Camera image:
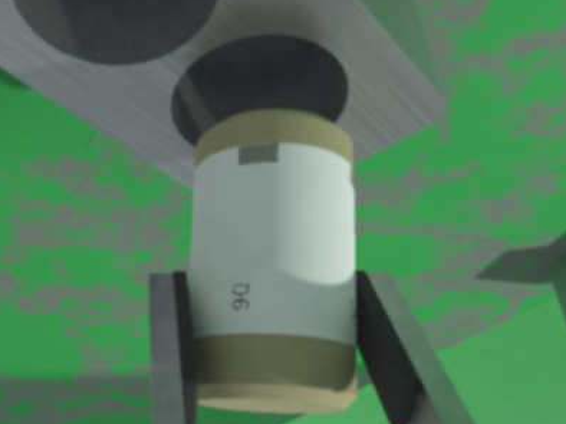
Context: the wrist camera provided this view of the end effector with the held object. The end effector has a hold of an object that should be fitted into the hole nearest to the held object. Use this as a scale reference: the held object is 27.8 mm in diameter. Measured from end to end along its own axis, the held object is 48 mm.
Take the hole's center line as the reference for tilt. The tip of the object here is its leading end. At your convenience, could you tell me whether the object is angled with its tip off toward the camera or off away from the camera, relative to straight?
Toward
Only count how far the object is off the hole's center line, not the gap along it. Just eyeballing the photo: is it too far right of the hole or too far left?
It's too far right.
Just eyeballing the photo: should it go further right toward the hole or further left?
It should go further left.
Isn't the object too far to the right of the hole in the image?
Yes
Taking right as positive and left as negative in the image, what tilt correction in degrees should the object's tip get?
-7.6°
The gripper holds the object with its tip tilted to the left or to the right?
The tip is tilted to the right.
